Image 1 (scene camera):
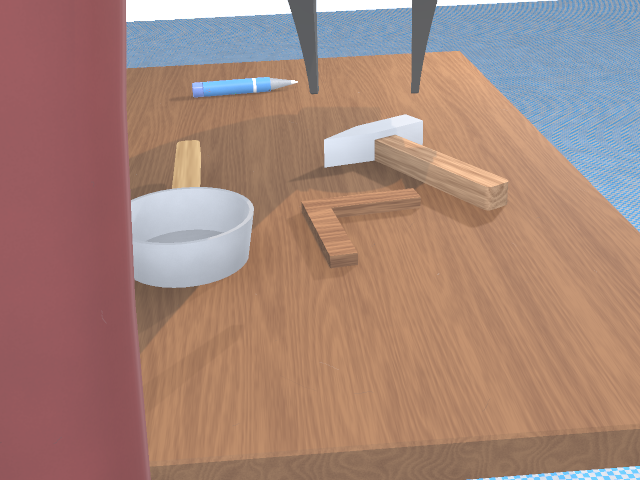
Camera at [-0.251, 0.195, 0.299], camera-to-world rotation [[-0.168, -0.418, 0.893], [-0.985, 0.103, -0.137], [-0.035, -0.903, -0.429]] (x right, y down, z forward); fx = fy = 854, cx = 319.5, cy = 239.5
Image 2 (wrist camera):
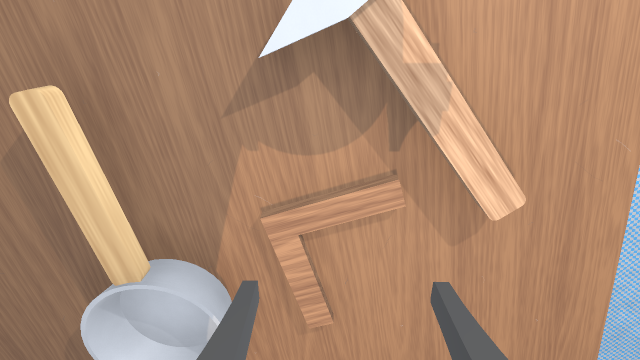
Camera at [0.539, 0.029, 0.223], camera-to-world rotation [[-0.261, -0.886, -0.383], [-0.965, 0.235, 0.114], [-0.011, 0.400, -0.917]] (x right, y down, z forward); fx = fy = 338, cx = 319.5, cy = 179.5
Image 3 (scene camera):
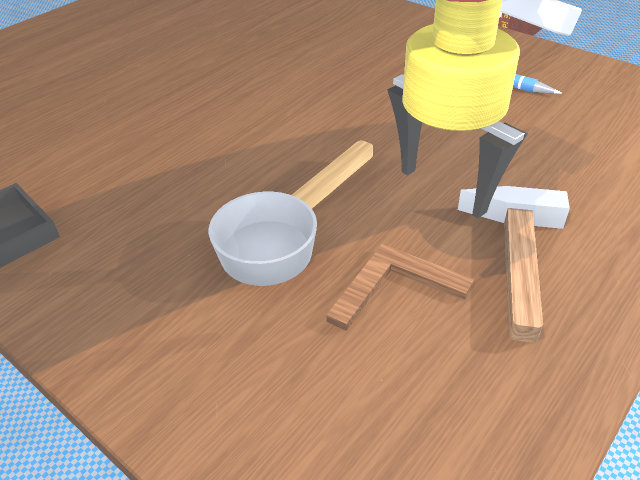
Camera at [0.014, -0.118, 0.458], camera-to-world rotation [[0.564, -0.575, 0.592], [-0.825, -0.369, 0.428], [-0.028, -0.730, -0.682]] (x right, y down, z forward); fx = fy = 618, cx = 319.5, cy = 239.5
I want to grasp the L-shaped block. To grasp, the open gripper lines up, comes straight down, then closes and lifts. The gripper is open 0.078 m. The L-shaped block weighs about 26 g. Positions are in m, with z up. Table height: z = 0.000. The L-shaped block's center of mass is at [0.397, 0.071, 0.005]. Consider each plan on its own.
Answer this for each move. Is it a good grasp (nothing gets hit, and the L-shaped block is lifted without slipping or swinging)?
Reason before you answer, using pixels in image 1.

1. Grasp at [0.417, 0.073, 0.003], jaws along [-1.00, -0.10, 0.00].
Open fingertips: [328, 195] and [353, 229]
Their height above the table: 0.003 m
Way in: clear.
The fingers overlap it by 0.008 m from their tips.
Width at the pads: 0.021 m
Once gripped, the pads press on it head-on.
Weight: about 26 g
Center of mass: [347, 218], 0.027 m horizontally from the middle of where it's gripped
The pads can hold that.
Answer: Yes.

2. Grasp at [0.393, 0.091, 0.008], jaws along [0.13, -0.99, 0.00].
Open fingertips: [279, 227] and [368, 213]
Their height above the table: 0.008 m
Way in: clear.
The fingers overlap it by 0.003 m from their tips.
Width at the pads: 0.022 m
Once gripped, the pads press on it head-on.
Weight: about 26 g
Center of mass: [347, 218], 0.021 m horizontally from the middle of where it's gripped
The pads can hold that.
Answer: Yes.

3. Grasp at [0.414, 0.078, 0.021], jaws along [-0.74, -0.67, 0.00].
Open fingertips: [300, 185] and [372, 205]
Their height above the table: 0.021 m
Way in: clear.
Between the pads: nothing. They close 0.010 m short of it.
Answer: No.

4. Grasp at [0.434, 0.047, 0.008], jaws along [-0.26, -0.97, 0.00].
Open fingertips: [321, 196] and [409, 197]
Their height above the table: 0.008 m
Way in: a finger hits the L-shaped block at [409, 192].
Answer: No.

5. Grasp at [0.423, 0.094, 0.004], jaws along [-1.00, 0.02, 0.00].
Open fingertips: [309, 194] and [322, 229]
Their height above the table: 0.004 m
Way in: a finger hits the L-shaped block at [328, 221].
Answer: No.

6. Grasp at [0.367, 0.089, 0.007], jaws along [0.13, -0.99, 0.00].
Open fingertips: [286, 241] and [378, 226]
Their height above the table: 0.007 m
Way in: clear.
The fingers overlap it by 0.004 m from their tips.
Width at the pads: 0.022 m
Once gripped, the pads press on it head-on.
Weight: about 26 g
Center of mass: [347, 218], 0.037 m horizontally from the middle of where it's gripped
The pads can hold that.
Answer: Yes.
